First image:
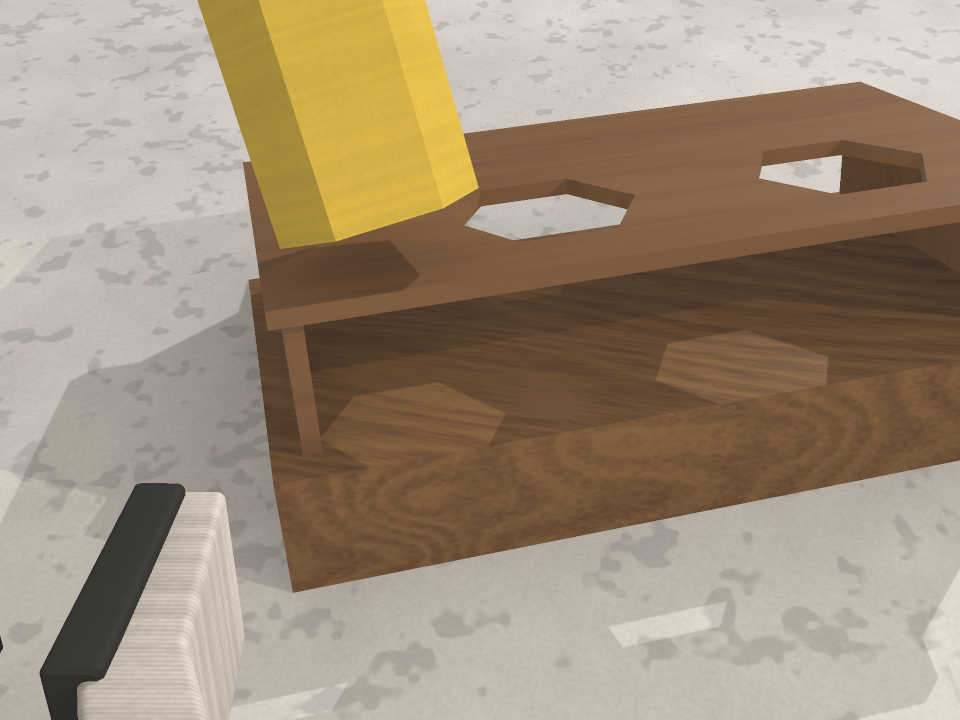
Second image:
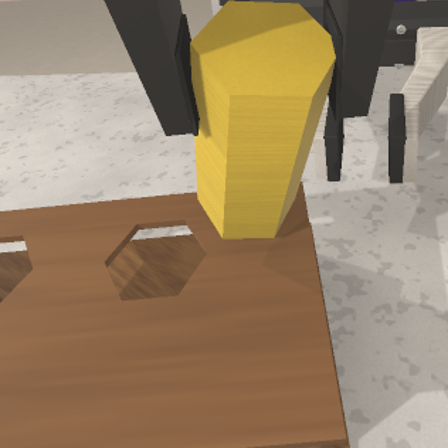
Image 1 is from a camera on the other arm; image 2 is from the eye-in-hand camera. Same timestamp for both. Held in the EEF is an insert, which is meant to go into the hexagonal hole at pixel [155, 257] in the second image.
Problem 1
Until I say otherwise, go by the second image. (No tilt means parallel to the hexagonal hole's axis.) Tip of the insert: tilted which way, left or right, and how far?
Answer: 5° to the left
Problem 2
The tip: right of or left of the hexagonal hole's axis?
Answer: right
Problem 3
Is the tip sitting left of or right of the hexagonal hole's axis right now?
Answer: right
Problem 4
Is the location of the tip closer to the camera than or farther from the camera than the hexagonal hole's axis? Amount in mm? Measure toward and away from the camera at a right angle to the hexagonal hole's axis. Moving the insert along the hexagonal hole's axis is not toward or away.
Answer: 6.3 mm farther
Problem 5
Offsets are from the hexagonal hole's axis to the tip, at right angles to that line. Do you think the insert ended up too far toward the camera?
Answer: No
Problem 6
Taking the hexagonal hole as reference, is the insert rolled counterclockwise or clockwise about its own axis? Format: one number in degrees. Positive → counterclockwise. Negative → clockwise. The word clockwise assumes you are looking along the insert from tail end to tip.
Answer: 0
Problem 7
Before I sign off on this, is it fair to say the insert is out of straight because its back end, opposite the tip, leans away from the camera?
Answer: No
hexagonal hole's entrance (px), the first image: [544, 208]
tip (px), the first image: [380, 218]
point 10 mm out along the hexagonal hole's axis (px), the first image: [542, 149]
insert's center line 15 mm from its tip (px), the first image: [349, 118]
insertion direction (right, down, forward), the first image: [0.07, 0.89, 0.45]
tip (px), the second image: [246, 198]
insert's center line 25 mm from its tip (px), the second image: [252, 154]
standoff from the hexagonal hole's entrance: 7.0 mm
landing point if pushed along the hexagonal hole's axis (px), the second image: [249, 213]
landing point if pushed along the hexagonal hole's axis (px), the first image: [385, 262]
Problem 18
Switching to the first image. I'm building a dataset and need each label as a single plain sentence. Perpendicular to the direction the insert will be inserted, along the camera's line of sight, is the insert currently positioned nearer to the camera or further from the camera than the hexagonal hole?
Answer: It is positioned nearer to the camera.
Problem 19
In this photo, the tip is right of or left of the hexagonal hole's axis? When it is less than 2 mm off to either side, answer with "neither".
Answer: left
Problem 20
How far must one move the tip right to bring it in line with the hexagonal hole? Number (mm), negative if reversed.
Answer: 25.7
